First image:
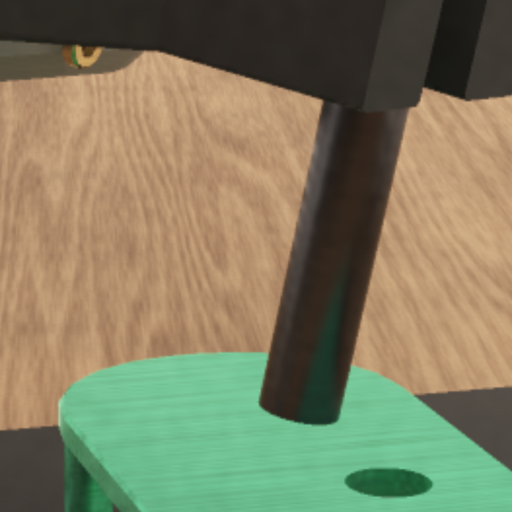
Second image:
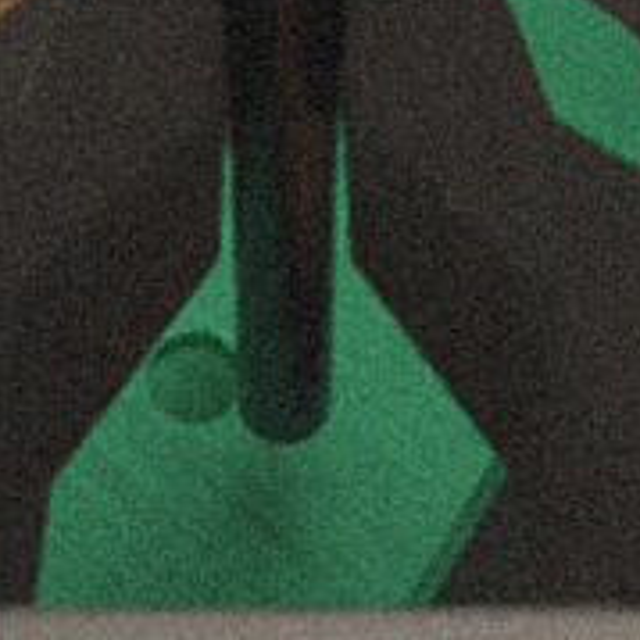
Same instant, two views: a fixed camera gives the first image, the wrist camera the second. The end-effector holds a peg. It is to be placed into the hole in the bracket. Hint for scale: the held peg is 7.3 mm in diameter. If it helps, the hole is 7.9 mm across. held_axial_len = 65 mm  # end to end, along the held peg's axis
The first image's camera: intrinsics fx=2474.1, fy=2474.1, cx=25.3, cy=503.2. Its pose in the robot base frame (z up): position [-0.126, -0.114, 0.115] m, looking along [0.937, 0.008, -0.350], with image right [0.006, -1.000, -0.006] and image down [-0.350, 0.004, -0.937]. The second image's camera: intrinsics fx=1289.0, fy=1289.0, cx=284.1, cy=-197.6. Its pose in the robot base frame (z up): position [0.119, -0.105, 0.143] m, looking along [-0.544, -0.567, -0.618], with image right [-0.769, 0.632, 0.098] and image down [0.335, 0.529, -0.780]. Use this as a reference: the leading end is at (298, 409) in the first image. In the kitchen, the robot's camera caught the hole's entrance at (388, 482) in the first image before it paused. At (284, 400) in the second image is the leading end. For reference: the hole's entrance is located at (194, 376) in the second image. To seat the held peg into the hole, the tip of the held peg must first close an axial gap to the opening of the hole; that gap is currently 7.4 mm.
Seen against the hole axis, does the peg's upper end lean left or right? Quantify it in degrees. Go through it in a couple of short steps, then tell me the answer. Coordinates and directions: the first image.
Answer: Leading end at (298, 409)
20 mm back along its center line: (347, 190)
If it were straight, that would be at (306, 186)
The difference has a component of 40.8 px right
At about 11.83 px/mm, that's 40.8 / 11.83 = 3.4 mm
Its upper end leans asin(3.4 / 20) = 10° that way, so its leading end points left
Answer: 10° right

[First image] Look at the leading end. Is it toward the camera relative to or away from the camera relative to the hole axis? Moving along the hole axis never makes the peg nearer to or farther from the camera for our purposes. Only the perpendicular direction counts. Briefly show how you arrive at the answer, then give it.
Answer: The first image: leading end at (298, 409), hole at (388, 482)
The second image: leading end at (284, 400), hole at (194, 376)
Let g be the gap along the axis, d the offset away from the first image's camera, and s the offset to the right in the first image
s ≈ -8.2 mm
In the first image it looks 6.0 mm out along the axis: 0.94 g + 0.34 d + 0.01 s = 6.0
In the second image it looks 7.0 mm across the axis (right is positive): -0.82 d - 0.57 s = 7.0
Solving: g = 7.5 mm, d = -2.8 mm
Answer: Toward

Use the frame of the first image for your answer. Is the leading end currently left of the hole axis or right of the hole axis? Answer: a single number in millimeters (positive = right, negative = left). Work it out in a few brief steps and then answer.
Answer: Leading end at (298, 409), hole at (388, 482)
Gap along the axis ≈ 7.4 mm
Pushed straight in, it lands at (296, 489)
Its miss has a component of 92.1 px left
Scale that way ≈ 11.28 px/mm
Offset = 92.1 / 11.28 = 8.2 mm
Answer: -8.2
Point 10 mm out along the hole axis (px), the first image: (393, 375)
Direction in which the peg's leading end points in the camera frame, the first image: [-0.17, 0.92, 0.36]
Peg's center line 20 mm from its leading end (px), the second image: (284, 215)
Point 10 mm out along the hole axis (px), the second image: (201, 311)
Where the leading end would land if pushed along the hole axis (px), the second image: (275, 446)

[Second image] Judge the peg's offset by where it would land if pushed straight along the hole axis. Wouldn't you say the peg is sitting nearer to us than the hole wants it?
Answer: Yes

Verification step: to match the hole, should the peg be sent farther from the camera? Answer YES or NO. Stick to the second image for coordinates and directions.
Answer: YES
